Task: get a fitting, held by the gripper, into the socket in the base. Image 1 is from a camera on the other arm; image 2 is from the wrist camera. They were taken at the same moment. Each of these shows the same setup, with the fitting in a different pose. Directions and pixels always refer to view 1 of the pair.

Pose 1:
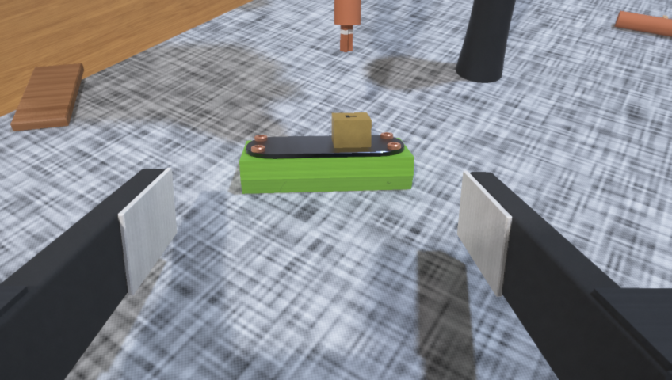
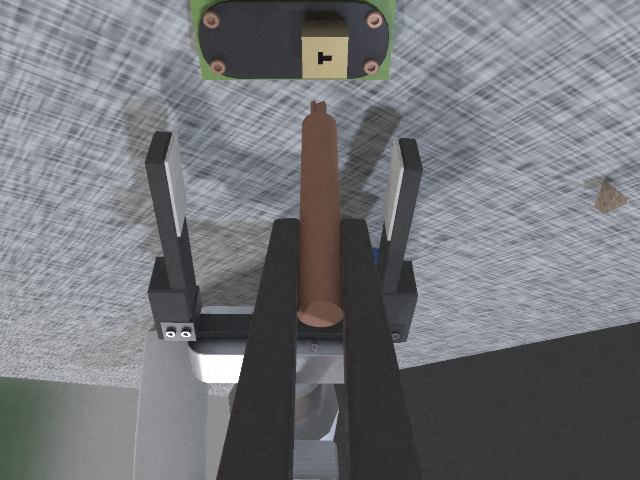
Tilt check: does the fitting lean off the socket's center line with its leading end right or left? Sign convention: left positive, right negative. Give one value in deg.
0
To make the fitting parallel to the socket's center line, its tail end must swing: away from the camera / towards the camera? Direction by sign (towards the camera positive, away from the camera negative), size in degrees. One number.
-3
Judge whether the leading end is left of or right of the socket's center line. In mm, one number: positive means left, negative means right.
1.8
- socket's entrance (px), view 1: x=350, y=116
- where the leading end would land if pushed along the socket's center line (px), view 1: x=346, y=116

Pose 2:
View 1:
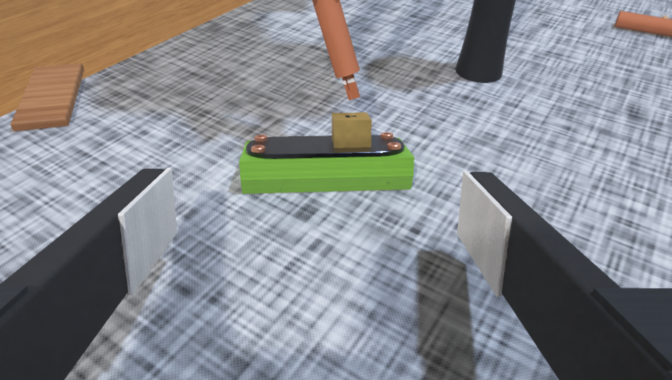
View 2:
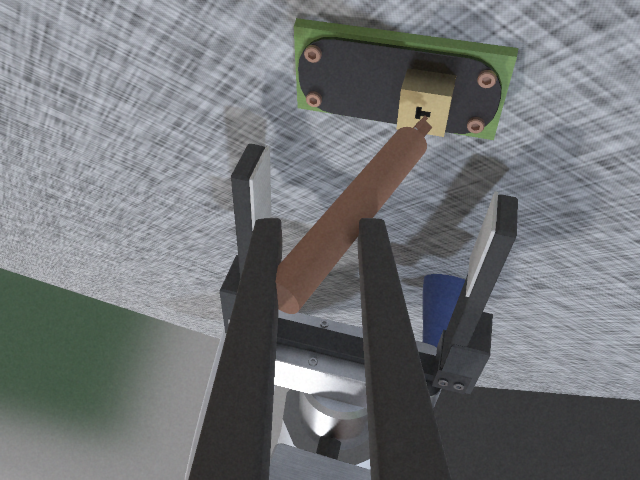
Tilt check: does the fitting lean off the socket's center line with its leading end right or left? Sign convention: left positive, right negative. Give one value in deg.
-17
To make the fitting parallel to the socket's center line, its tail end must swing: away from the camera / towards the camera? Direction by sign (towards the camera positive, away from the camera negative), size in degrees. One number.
-1
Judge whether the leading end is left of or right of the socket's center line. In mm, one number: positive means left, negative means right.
-1.6
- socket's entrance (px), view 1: x=350, y=116
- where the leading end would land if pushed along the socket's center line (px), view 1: x=354, y=115

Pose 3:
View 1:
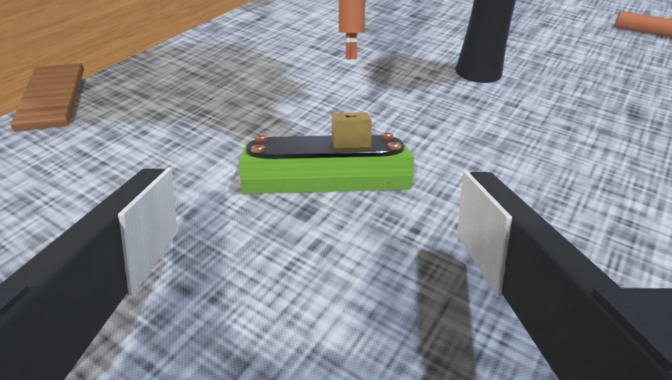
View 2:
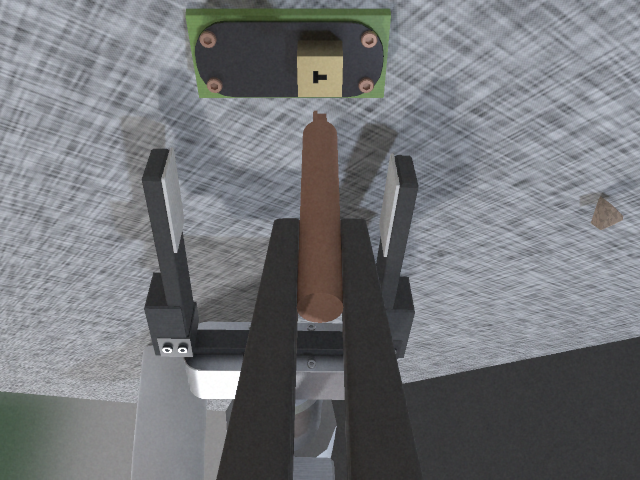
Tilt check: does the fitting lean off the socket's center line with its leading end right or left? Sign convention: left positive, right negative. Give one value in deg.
0
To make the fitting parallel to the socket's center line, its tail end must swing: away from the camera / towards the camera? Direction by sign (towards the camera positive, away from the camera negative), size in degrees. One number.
0
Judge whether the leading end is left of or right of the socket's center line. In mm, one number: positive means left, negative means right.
0.0
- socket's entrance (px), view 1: x=350, y=116
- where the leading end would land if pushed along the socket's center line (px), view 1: x=350, y=116

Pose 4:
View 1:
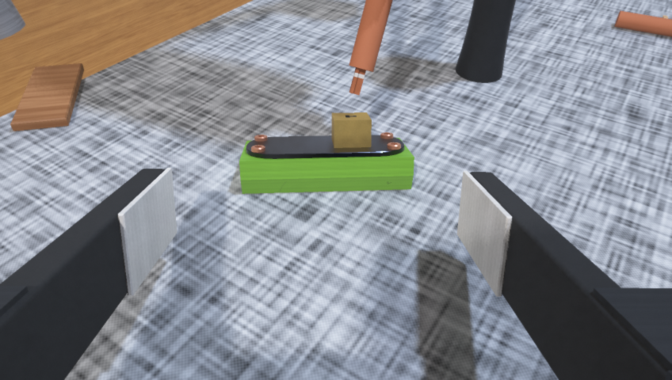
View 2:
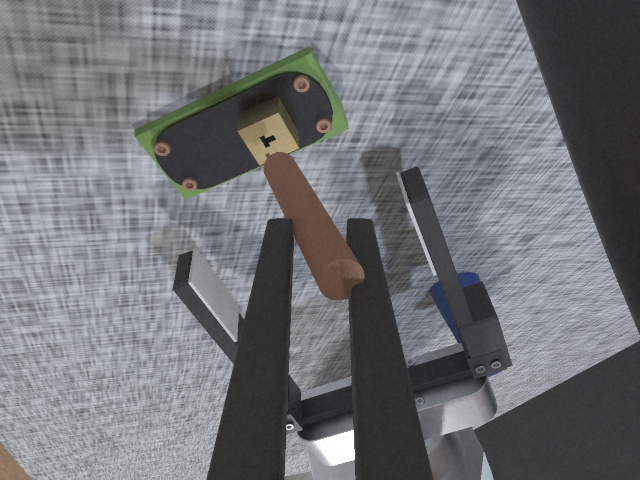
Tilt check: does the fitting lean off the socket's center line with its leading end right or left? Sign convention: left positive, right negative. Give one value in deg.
15
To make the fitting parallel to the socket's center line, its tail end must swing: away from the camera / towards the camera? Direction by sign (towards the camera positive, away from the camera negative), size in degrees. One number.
8
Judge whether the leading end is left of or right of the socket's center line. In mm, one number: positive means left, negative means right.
-1.3
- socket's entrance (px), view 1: x=350, y=116
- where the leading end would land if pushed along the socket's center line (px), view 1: x=354, y=116
